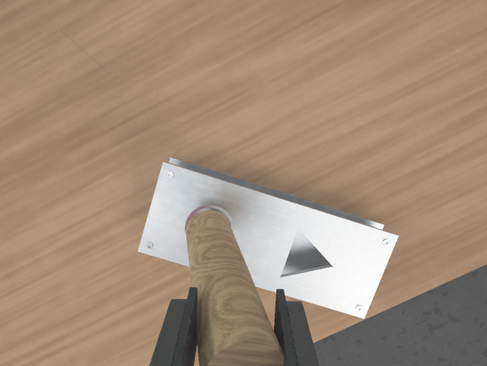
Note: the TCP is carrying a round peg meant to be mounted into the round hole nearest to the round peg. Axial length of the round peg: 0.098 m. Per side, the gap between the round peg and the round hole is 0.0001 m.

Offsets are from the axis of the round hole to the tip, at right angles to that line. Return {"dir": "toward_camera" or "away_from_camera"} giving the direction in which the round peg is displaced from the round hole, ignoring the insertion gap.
{"dir": "toward_camera"}
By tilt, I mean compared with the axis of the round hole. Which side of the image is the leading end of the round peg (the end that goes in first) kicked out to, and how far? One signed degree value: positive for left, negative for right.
11.5°
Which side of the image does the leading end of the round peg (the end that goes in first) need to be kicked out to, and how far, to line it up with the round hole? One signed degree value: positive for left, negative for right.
-11.5°
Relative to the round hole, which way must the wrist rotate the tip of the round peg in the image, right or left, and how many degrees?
Right, 11.5 degrees
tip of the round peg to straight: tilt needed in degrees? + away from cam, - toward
+1.9°
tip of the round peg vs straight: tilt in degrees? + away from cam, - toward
-1.9°
